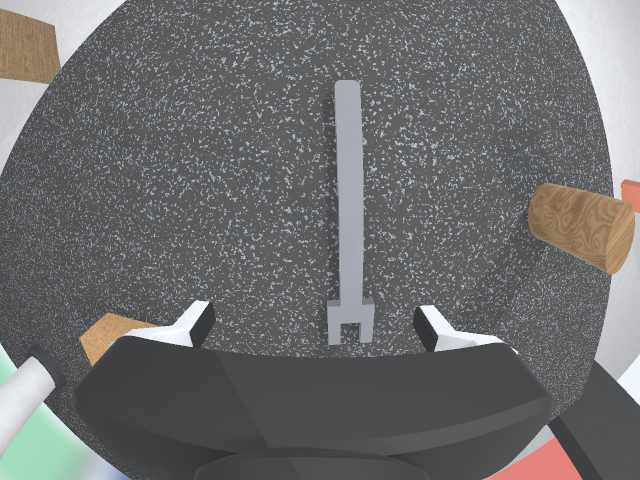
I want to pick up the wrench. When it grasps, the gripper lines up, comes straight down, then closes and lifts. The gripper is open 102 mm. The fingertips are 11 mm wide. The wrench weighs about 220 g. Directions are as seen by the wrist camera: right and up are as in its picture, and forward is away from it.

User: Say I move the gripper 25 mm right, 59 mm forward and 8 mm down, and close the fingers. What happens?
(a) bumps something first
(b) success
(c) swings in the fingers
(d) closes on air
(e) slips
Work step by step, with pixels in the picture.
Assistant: Open fingertips: [279, 301] and [417, 301]
Their height above the table: 4 mm
Way in: clear.
The fingers overlap it by 5 mm from their tips.
Width at the pads: 33 mm
Once gripped, the pads press on it head-on.
Weight: about 220 g
Center of mass: [350, 238], 49 mm horizontally from the middle of where it's gripped
The pads can hold that.
Answer: b
